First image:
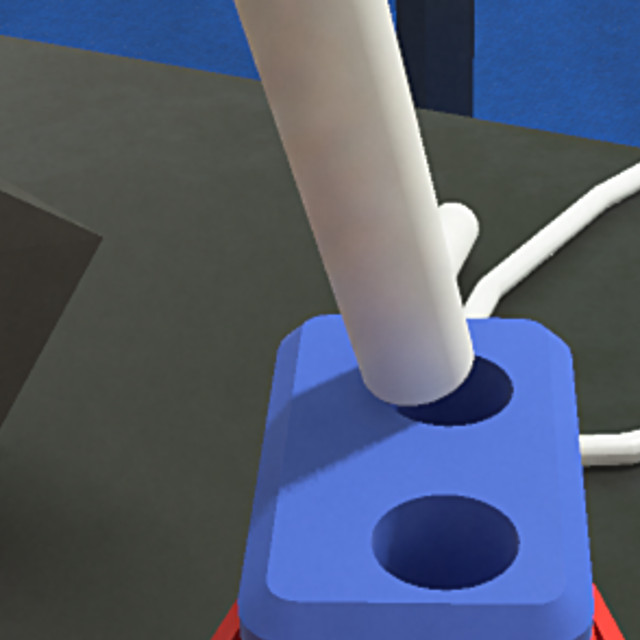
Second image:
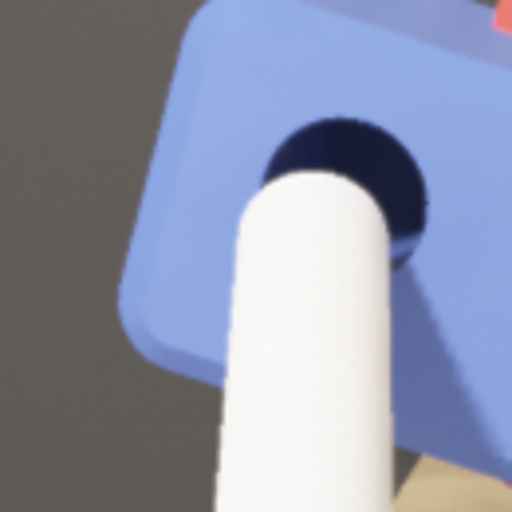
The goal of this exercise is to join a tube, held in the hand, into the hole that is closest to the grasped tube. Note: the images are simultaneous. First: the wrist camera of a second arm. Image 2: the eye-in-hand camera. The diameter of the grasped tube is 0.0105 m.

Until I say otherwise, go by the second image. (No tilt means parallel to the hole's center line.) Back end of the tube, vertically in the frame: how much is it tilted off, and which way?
14.5°, down

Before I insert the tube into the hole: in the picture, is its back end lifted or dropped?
Dropped

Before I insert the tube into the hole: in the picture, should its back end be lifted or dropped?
Lifted

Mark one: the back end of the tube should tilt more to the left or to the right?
left

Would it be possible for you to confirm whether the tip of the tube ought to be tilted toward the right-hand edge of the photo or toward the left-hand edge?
It ought to be tilted toward the right-hand edge.

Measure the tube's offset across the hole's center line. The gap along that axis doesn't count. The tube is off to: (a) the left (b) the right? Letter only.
a

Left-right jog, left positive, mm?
-1.8 mm

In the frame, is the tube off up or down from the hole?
down

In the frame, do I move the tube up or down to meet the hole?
up

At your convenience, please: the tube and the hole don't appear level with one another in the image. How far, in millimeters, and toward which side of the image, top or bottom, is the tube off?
Toward the bottom, 2.4 mm
